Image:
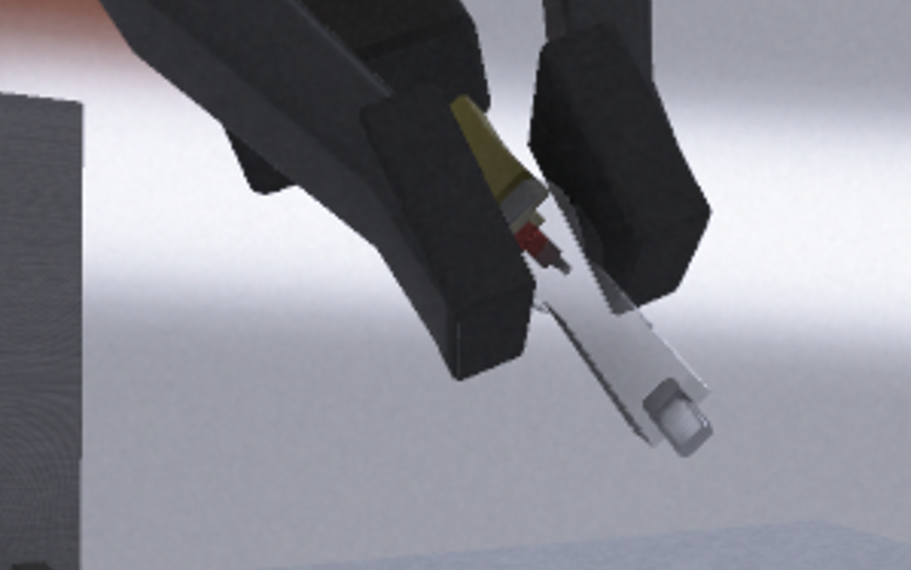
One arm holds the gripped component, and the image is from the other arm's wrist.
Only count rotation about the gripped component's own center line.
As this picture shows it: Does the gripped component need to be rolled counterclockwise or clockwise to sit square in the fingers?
Clockwise
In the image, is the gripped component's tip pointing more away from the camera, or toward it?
Toward
